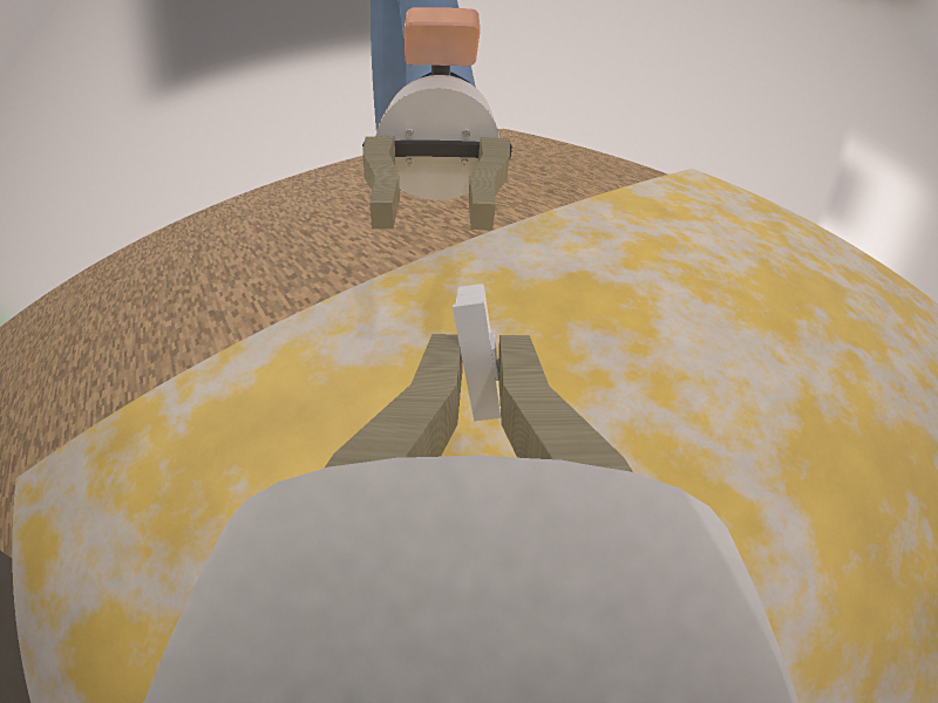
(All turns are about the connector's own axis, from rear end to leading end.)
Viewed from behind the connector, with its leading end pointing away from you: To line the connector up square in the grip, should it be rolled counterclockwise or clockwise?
Clockwise
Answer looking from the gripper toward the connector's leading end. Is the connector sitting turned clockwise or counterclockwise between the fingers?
Counterclockwise
